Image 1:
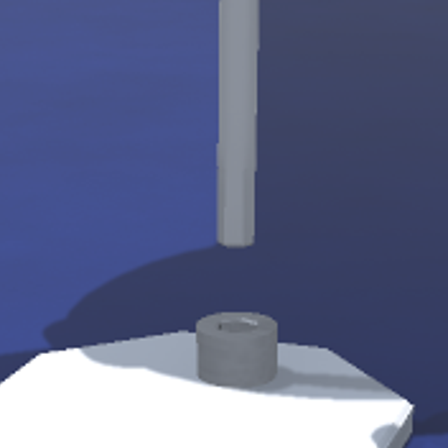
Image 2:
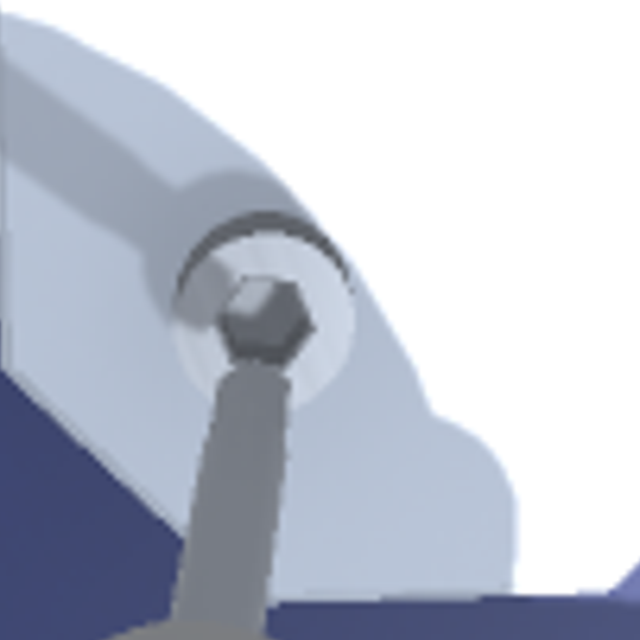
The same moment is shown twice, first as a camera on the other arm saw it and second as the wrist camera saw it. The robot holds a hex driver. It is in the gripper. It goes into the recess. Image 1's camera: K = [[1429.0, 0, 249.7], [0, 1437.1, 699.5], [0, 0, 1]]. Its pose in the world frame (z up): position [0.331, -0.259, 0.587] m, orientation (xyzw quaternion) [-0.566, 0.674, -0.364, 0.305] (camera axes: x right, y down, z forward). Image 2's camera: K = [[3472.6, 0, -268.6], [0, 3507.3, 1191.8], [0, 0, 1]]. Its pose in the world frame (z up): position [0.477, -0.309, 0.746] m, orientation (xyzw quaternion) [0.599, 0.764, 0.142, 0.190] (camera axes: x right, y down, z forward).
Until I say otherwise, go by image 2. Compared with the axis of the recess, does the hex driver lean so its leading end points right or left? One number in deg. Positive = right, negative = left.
4
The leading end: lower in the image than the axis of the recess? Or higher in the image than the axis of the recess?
lower
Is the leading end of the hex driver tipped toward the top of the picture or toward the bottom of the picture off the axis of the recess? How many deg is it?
6° up
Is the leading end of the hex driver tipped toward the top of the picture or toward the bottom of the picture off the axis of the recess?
up
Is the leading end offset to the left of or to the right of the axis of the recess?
left
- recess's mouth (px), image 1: (236, 325)
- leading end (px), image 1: (235, 244)
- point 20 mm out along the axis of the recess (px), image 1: (236, 176)
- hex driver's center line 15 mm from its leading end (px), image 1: (237, 127)
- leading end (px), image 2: (254, 396)
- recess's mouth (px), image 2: (263, 325)
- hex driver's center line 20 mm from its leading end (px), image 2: (233, 520)
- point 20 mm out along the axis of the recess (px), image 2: (269, 402)
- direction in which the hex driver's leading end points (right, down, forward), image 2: [0.18, -0.54, 0.82]
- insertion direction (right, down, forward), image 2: [0.12, -0.45, 0.89]
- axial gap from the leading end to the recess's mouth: 11 mm
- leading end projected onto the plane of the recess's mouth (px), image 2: (251, 355)
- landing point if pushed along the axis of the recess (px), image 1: (235, 320)
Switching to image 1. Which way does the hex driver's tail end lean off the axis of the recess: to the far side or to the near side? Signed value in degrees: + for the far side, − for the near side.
7
